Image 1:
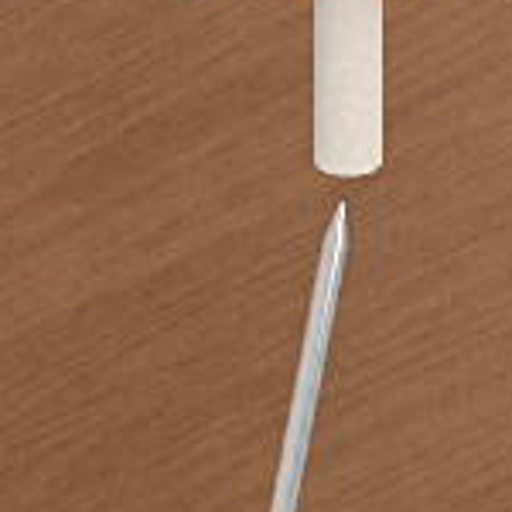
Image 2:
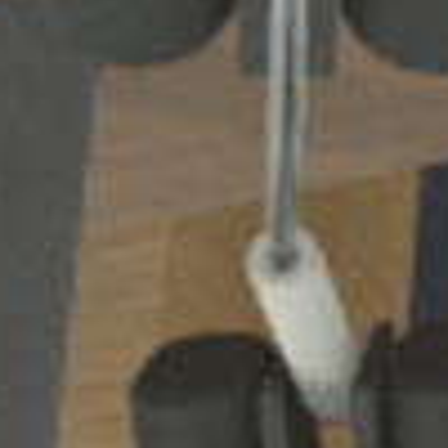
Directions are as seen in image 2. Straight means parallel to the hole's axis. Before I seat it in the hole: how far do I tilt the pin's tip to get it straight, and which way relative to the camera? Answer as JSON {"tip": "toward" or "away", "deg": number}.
{"tip": "toward", "deg": 4}
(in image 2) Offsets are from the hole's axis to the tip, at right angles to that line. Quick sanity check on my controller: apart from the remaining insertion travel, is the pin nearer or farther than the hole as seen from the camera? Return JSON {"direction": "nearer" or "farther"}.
{"direction": "nearer"}
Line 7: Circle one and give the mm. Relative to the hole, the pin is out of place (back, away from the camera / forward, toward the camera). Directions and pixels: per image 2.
Forward, toward the camera, 1 mm
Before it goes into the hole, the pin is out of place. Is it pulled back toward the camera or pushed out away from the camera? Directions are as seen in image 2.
Pulled back
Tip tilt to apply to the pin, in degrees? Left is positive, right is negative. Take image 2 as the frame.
-10°
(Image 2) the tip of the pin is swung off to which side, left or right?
left
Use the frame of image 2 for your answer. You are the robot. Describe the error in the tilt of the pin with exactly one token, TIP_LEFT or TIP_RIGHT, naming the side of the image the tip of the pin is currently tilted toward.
TIP_LEFT
